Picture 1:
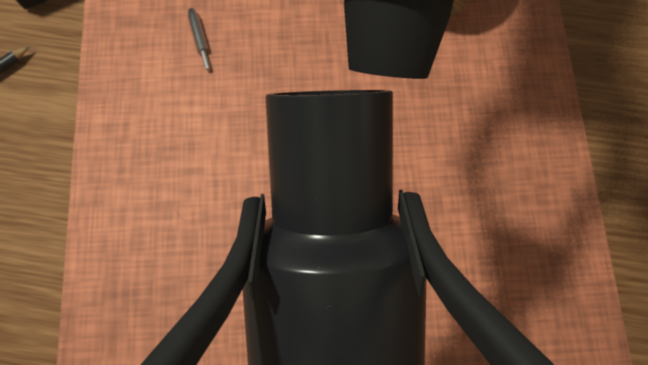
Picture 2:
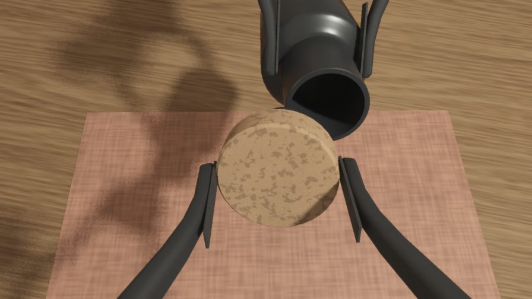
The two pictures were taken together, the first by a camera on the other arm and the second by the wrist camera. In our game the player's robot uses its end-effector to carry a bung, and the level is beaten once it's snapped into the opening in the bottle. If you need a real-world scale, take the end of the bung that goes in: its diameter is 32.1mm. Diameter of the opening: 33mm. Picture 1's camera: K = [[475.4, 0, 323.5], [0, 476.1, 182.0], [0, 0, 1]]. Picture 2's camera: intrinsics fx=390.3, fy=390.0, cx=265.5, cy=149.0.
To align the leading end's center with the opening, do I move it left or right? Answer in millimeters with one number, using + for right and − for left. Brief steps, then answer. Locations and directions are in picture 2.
Leading end at (283, 132), opening at (327, 107)
Gap along the axis ≈ 5.0 mm
Pushed straight in, it lands at (282, 126)
Its miss has a component of 47.1 px left
Scale that way ≈ 2.25 px/mm
Offset = 47.1 / 2.25 = 20.9 mm
Answer: 20.9
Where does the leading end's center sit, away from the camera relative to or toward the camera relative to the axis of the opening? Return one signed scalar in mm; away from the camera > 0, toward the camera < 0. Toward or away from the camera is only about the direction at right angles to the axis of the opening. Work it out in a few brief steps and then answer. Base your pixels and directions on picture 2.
Picture 2: leading end at (283, 132), opening at (327, 107)
Picture 1: leading end at (387, 73), opening at (328, 92)
Let g be the gap along the axis, d the offset away from picture 2's camera, and s the offset to the right in picture 2
s ≈ -21.0 mm
In picture 2 it looks 5.0 mm out along the axis: 0.52 g + 0.85 d + 0.1 s = 5.0
In picture 1 it looks 5.4 mm out along the axis: 1.0 g + 0.03 d - 0.01 s = 5.4
Solving: g = 5.0 mm, d = 5.3 mm
Answer: 5.3
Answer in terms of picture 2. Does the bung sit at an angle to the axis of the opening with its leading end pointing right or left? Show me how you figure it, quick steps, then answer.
Leading end at (283, 132)
30 mm back along its center line: (278, 168)
If it were straight, that would be at (287, 175)
The difference has a component of 7.6 px left
At about 2.62 px/mm, that's 7.6 / 2.62 = 2.9 mm
Its back end leans asin(2.9 / 30) = 6° that way, so its leading end points right
Answer: Right
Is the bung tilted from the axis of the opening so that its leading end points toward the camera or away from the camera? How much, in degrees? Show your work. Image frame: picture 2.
Leading end at (283, 132)
30 mm back along its center line: (278, 168)
If it were straight, that would be at (287, 175)
The difference has a component of 7.9 px toward the camera
At about 2.05 px/mm, that's 7.9 / 2.05 = 3.9 mm
Its back end leans asin(3.9 / 30) = 7° that way, so its leading end points away from the camera
Answer: Away, 7°
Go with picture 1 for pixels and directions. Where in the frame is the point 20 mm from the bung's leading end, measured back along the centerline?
(397, 5)
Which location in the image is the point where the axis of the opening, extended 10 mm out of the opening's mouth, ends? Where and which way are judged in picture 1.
(328, 57)
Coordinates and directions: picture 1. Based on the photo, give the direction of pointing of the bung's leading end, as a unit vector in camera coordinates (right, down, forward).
[-0.10, 0.94, 0.31]
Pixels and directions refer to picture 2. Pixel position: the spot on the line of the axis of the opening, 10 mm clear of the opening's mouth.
(330, 119)
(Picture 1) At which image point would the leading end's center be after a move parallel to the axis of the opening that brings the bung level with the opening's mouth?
(387, 89)
